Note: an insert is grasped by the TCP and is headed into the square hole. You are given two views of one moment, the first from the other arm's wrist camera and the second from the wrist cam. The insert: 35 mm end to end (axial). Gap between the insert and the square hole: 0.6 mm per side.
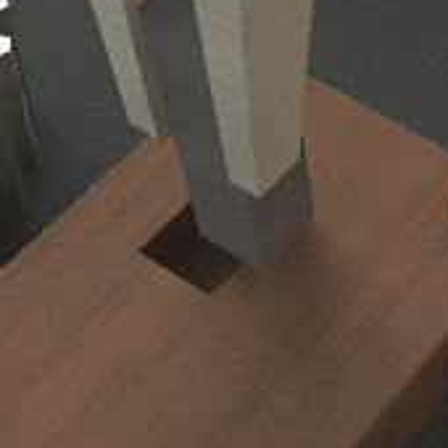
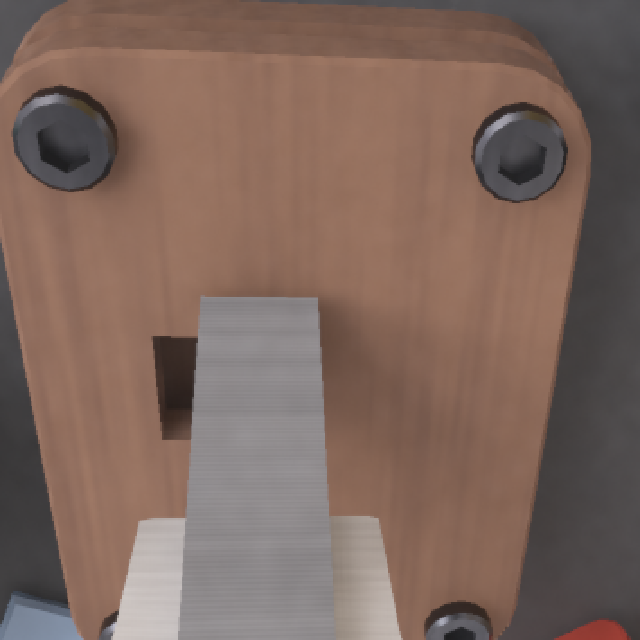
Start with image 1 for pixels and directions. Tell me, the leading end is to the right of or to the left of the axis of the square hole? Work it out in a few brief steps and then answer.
Leading end at (257, 224), square hole at (204, 243)
Gap along the axis ≈ 0.7 mm
Pushed straight in, it lands at (258, 228)
Its miss has a component of 55.1 px to the right
Scale that way ≈ 9.95 px/mm
Offset = 55.1 / 9.95 = 5.5 mm
So: Right
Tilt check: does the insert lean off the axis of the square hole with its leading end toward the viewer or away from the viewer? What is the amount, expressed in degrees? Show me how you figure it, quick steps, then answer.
Leading end at (257, 224)
10 mm back along its center line: (245, 168)
If it were straight, that would be at (252, 160)
The difference has a component of 6.9 px toward the viewer
At about 7.89 px/mm, that's 6.9 / 7.89 = 0.9 mm
Its tail end leans asin(0.9 / 10) = 5° that way, so its leading end points away from the viewer
So: Away, 5°
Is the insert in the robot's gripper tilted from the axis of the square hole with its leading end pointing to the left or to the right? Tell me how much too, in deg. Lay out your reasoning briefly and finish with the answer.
Leading end at (257, 224)
10 mm back along its center line: (245, 168)
If it were straight, that would be at (252, 160)
The difference has a component of 8.2 px to the left
At about 10.47 px/mm, that's 8.2 / 10.47 = 0.8 mm
Its tail end leans asin(0.8 / 10) = 5° that way, so its leading end points to the right
So: Right, 5°
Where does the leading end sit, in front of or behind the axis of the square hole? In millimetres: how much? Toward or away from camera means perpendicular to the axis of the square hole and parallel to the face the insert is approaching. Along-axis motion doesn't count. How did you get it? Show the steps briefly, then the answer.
Image 1: leading end at (257, 224), square hole at (204, 243)
Image 2: leading end at (260, 343), square hole at (220, 390)
Let g be the gap along the axis, d the offset away from image 1's camera, and s the offset to the right in image 1
s ≈ 5.5 mm
In image 1 it looks 1.2 mm out along the axis: 0.62 g + 0.79 d - 0.02 s = 1.2
In image 2 it looks -3.7 mm out along the axis: 0.56 g - 0.54 d - 0.63 s = -3.7
Solving: g = 0.7 mm, d = 1.1 mm
So: Behind, 1.1 mm
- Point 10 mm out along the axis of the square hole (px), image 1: (196, 179)
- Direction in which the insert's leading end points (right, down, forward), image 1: [0.03, 0.55, 0.84]
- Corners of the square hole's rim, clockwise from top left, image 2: (151, 336), (281, 337), (282, 439), (162, 440)
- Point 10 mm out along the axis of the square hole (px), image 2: (214, 470)
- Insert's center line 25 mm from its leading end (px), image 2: (259, 607)
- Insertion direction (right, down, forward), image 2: [-0.10, -0.65, 0.76]
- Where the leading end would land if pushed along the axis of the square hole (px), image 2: (261, 338)
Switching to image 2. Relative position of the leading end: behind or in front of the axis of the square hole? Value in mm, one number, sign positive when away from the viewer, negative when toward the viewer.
-4.9
